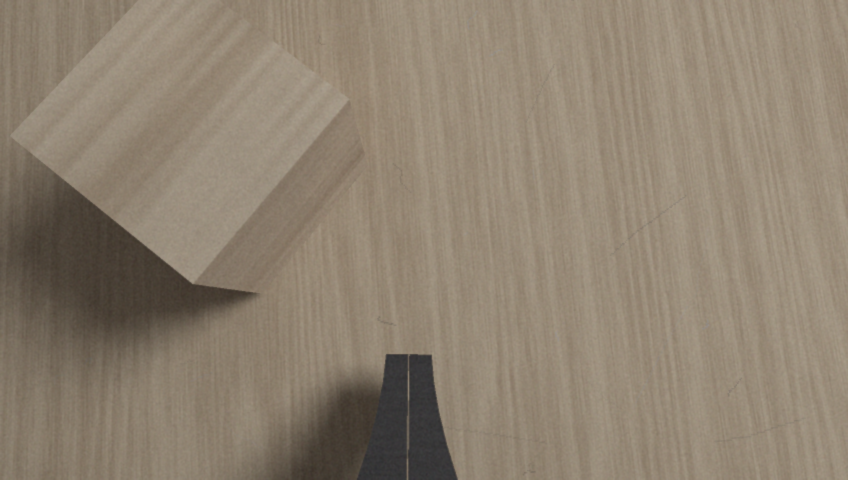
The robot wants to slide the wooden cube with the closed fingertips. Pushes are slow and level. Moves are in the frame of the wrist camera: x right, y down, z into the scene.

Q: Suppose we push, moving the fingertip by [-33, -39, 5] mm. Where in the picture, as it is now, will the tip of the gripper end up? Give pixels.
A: [277, 209]

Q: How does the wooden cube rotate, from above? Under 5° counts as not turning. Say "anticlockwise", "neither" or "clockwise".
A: neither
